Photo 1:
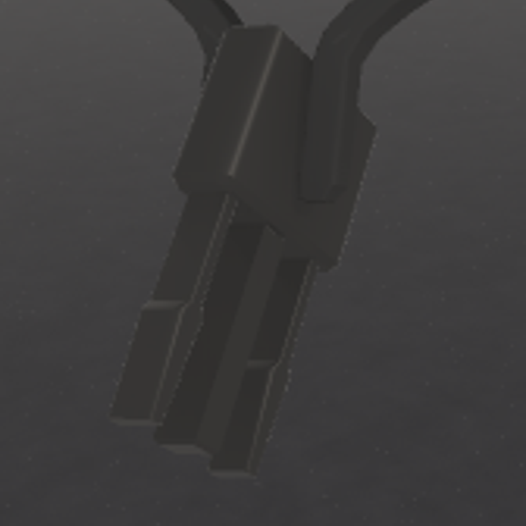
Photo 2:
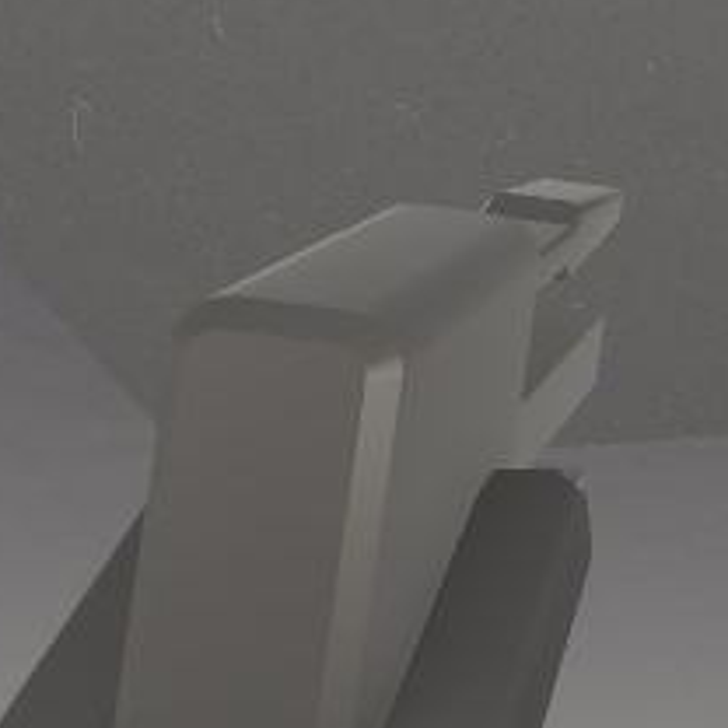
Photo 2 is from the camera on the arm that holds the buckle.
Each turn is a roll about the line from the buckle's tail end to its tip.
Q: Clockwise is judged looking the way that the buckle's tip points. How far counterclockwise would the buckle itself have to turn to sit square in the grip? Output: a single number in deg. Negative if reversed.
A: 7.5
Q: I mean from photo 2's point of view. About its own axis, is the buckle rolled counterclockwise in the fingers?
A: No
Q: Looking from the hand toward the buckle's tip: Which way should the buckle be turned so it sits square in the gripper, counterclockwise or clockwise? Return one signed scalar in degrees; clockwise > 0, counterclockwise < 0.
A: -7.5
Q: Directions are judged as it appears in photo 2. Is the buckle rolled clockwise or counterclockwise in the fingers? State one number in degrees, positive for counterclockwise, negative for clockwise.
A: -7.5
